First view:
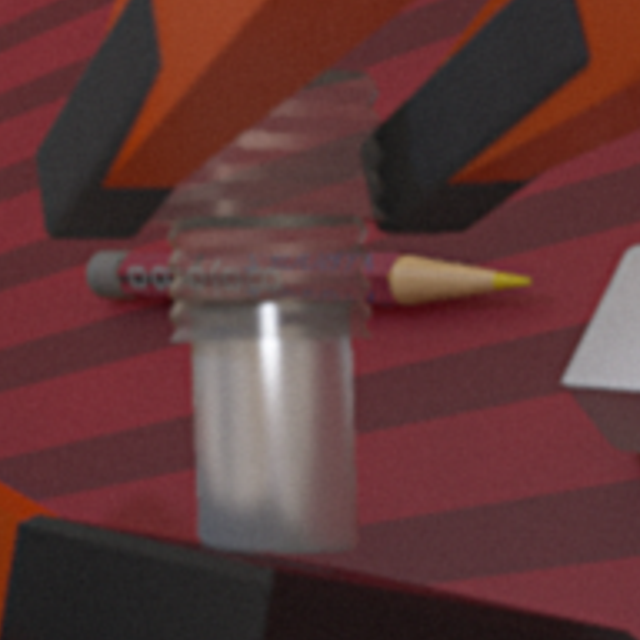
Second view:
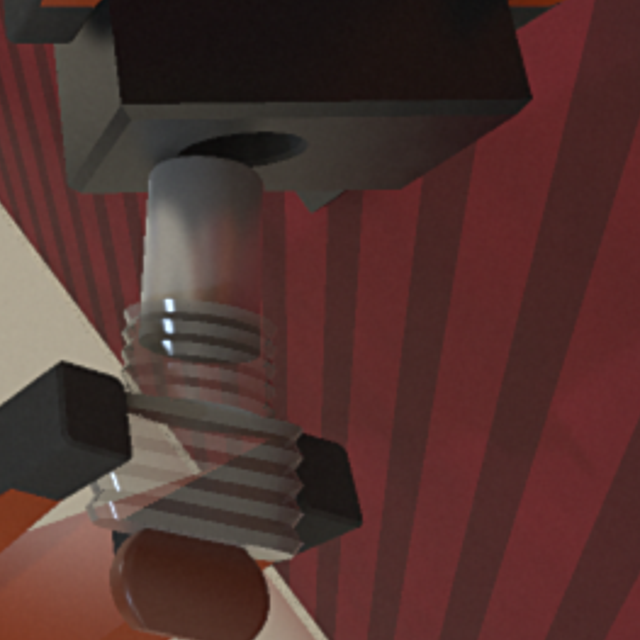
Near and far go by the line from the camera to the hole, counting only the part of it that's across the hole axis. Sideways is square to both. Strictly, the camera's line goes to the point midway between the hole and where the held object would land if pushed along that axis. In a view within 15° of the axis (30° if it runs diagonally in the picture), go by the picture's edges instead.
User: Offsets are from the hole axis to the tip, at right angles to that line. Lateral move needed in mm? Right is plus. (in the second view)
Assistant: 4.5 mm

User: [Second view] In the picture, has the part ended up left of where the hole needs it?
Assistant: Yes

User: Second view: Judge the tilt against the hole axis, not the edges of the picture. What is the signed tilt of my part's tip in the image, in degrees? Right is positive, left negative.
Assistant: 9°

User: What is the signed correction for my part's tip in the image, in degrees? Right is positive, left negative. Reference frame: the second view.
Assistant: -9°

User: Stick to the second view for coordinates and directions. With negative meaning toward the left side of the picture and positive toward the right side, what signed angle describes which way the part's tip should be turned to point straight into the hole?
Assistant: -9°

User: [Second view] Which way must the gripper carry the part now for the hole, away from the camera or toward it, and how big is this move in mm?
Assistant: Toward the camera, 3.8 mm.

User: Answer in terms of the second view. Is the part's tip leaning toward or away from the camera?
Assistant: It's leaning away from the camera.

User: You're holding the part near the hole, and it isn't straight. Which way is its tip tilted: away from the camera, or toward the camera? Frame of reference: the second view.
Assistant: away

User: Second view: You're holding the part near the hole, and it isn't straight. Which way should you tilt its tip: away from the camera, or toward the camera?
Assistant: toward
